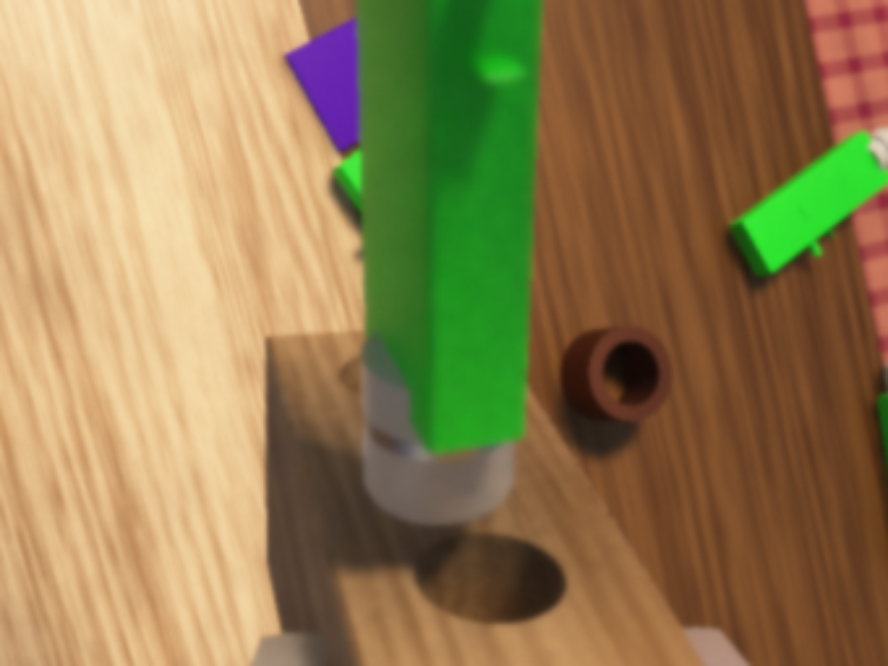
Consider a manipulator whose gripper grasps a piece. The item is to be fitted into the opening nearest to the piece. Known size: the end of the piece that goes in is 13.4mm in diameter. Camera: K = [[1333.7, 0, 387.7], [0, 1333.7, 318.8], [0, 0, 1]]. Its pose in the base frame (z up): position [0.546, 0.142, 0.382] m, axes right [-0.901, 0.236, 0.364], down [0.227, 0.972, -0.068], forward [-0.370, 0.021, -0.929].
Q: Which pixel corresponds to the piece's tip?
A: [438, 481]
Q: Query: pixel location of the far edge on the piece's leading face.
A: [442, 442]
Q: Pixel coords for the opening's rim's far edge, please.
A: [491, 533]
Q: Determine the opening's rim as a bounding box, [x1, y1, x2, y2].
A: [414, 532, 566, 624]
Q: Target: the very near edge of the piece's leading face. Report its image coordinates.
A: [434, 524]
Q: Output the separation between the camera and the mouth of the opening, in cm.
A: 12.2 cm
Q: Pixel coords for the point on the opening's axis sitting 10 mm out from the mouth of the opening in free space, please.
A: [497, 480]
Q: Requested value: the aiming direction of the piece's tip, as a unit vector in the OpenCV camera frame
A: [0.01, 0.88, 0.48]
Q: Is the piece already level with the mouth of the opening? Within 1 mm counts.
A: No
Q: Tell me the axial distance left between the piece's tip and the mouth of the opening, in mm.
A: 6.9
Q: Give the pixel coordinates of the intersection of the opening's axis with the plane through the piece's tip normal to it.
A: [495, 511]
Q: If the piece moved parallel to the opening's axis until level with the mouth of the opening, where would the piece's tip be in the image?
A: [434, 545]
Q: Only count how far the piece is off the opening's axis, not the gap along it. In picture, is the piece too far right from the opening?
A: No
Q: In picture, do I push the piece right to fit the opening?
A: Yes
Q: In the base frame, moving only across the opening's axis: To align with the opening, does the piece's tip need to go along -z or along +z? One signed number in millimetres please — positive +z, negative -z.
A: 5.4
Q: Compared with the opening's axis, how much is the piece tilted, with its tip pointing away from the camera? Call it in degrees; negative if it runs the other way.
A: 4
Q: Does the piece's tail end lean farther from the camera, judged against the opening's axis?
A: No
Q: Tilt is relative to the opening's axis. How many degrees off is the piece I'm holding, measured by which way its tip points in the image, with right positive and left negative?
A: 2°
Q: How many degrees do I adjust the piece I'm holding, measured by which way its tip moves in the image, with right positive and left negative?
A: -2°
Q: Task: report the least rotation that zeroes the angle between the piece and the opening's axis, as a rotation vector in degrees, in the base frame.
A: [2, -2, -3]
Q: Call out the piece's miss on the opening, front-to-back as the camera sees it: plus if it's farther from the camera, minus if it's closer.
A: +4.1 mm
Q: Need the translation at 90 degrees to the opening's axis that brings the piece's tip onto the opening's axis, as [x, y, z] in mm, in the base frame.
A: [-2.3, 3.1, 5.4]
